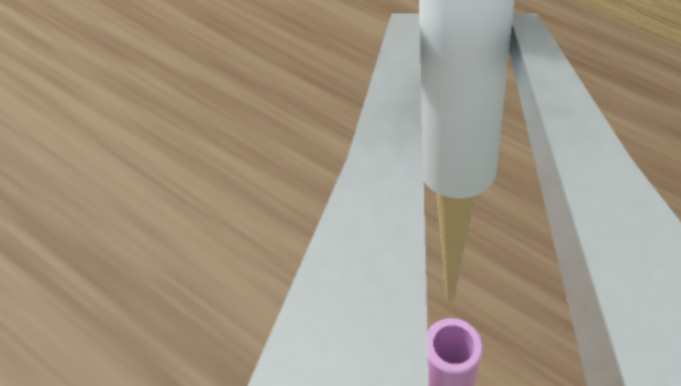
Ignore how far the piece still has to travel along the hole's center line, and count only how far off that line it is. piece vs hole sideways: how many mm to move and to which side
2.4 mm, right

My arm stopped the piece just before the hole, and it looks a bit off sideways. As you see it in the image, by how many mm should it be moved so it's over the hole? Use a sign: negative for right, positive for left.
-2.4 mm

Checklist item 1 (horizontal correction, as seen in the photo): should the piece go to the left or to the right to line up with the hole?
Right

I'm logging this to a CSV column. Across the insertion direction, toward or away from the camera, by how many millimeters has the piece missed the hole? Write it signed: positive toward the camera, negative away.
-8.5

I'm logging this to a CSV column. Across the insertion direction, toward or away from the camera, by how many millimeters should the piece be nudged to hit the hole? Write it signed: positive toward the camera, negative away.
8.5

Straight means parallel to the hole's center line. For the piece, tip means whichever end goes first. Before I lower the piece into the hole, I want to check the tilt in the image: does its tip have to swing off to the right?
No

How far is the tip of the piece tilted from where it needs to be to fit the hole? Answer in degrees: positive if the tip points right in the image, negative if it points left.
+3°

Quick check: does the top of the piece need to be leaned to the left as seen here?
No.
